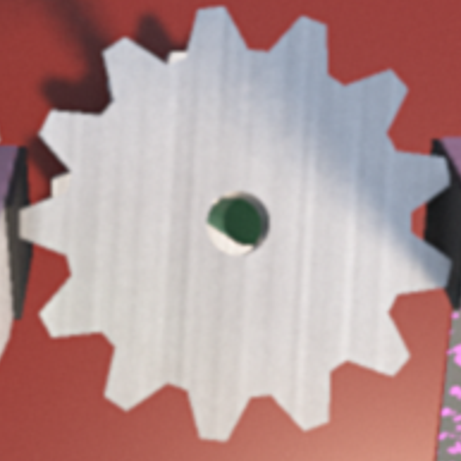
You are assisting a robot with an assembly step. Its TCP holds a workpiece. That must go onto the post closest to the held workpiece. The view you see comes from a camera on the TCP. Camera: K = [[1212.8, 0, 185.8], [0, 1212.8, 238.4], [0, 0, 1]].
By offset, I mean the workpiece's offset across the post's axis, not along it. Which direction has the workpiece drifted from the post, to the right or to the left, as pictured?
It has drifted to the left.
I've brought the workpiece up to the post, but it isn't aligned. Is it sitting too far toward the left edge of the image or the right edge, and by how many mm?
The left edge, 2 mm
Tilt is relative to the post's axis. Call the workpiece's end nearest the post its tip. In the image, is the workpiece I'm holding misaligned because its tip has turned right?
Yes
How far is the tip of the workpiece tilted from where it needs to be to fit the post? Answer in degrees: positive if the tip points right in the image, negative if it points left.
+5°
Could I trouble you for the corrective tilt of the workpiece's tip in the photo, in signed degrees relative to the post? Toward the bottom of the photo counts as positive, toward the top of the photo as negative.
-7°
